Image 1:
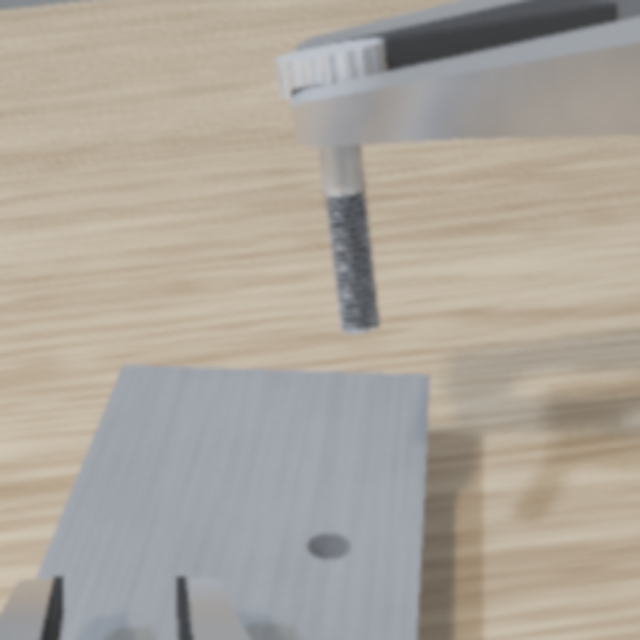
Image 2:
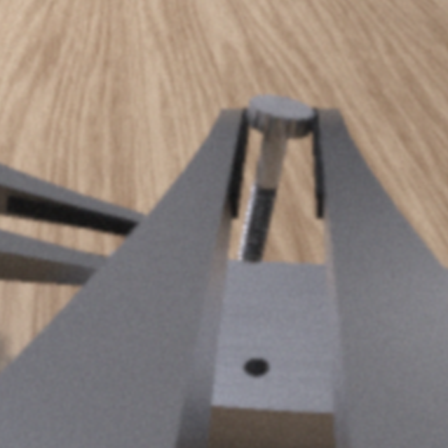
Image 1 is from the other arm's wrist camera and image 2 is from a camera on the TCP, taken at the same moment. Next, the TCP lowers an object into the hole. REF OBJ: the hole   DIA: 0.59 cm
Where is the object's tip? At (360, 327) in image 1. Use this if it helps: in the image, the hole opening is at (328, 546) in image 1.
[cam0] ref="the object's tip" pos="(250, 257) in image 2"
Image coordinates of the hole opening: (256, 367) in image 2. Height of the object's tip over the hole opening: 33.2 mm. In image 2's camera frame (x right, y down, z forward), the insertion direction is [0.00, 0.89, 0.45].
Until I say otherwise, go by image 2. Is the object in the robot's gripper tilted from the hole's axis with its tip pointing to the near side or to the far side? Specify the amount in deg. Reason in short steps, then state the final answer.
If it were straight, the object would be seen about 53° from end-on
It's seen about 61° from end-on
Its back end leans 61 - 53 = 8° to the far side, so its tip points to the near side
So: 8 degrees to the near side
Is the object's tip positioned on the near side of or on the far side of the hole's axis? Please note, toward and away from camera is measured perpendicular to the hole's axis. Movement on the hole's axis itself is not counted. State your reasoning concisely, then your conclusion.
Image 2: tip at (250, 257), hole at (256, 367)
Image 1: tip at (360, 327), hole at (328, 546)
Let g be the gap along the axis, d the offset away from image 2's camera, and s the offset to the right in image 2
s ≈ -0.4 mm
In image 2 it looks 21.2 mm out along the axis: 0.71 g + 0.71 d = 21.2
In image 1 it looks 3.3 mm across the axis (right is positive): -1.0 d - 0.07 s = 3.3
Solving: g = 33.1 mm, d = -3.3 mm
So: near side
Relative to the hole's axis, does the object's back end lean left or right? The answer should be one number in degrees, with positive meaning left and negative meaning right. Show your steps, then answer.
Tip at (250, 257)
30 mm back along its center line: (280, 113)
If it were straight, that would be at (245, 119)
The difference has a component of 35.9 px right
At about 5.64 px/mm, that's 35.9 / 5.64 = 6.4 mm
Its back end leans asin(6.4 / 30) = 12° that way, so its tip points left
So: -12
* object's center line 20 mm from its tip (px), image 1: (340, 156)
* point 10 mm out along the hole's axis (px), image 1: (330, 486)
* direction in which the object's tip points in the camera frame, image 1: [0.19, 0.88, 0.43]
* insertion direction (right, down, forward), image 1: [0.08, 0.77, 0.63]
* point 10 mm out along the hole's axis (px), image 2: (255, 334)
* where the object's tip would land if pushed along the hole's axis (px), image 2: (255, 377)
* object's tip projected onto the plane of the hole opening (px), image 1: (353, 547)
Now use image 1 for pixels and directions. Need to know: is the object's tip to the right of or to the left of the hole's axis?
right
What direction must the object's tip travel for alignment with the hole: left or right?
left
